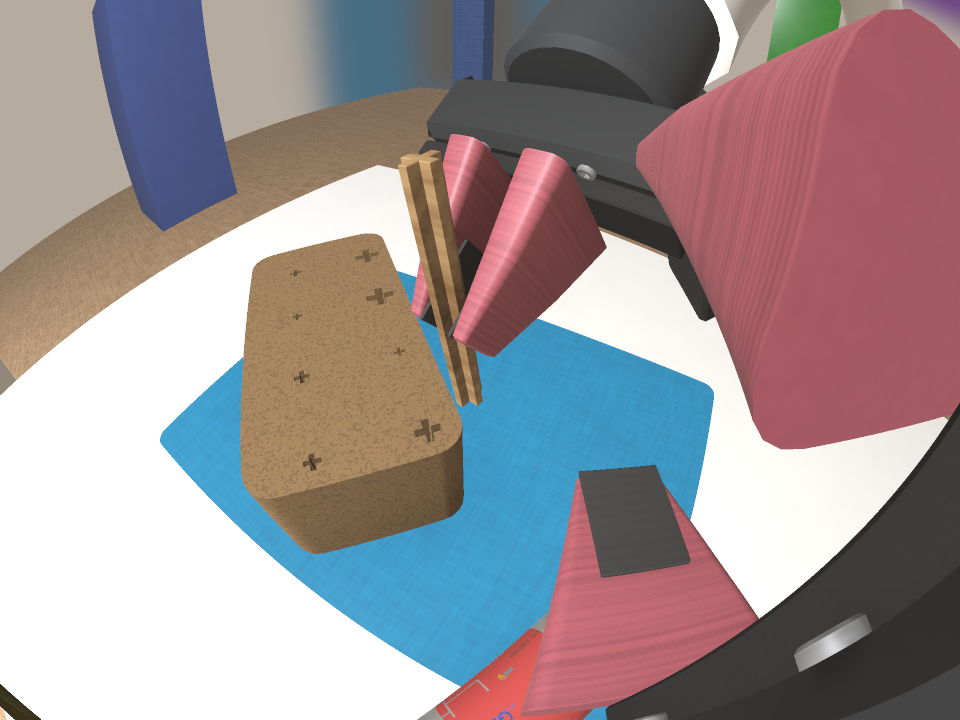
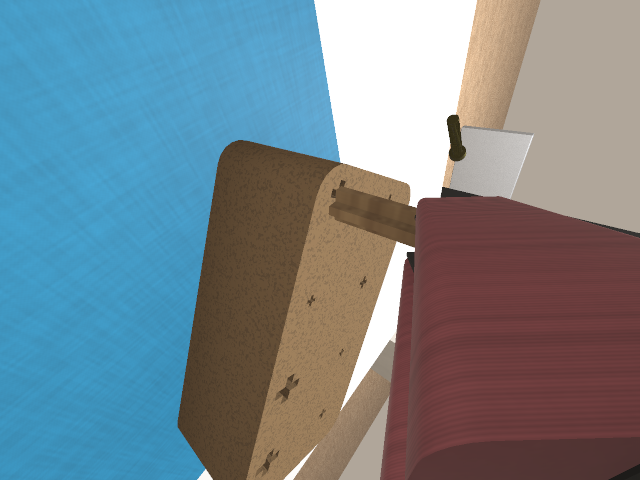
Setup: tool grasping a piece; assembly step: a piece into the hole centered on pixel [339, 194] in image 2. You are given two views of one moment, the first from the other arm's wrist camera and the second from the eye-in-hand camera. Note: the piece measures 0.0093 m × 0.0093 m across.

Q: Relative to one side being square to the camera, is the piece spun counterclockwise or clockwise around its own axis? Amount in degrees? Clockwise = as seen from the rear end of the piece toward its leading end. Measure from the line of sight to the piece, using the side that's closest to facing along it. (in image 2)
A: 32.7° counterclockwise

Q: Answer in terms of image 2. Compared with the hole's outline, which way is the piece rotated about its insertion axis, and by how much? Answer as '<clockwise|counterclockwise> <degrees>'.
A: counterclockwise 26.2

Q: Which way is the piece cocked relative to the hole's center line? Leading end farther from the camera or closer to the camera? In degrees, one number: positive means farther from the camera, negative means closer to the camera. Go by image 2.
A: -8.0

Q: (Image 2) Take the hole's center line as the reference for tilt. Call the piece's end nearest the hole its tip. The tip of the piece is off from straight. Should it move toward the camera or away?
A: away

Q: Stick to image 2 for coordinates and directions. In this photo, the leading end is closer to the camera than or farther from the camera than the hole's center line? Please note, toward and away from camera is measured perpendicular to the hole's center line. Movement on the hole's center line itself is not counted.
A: closer

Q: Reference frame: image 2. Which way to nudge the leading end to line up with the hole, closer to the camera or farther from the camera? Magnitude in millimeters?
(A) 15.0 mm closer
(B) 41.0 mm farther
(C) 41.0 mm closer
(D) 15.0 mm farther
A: D
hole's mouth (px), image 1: (428, 430)
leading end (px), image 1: (469, 396)
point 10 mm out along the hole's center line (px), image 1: (425, 411)
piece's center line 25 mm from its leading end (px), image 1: (458, 342)
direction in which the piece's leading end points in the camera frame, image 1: [0.12, 0.66, 0.74]
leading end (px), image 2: (337, 203)
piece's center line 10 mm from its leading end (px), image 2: (370, 213)
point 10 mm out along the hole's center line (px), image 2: (365, 202)
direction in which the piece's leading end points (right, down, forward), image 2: [-0.84, -0.33, 0.44]
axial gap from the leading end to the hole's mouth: 10.0 mm
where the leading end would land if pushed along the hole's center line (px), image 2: (310, 194)
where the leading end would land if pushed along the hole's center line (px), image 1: (469, 415)

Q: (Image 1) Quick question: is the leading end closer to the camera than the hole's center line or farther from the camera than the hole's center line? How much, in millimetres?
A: 5.2 mm farther
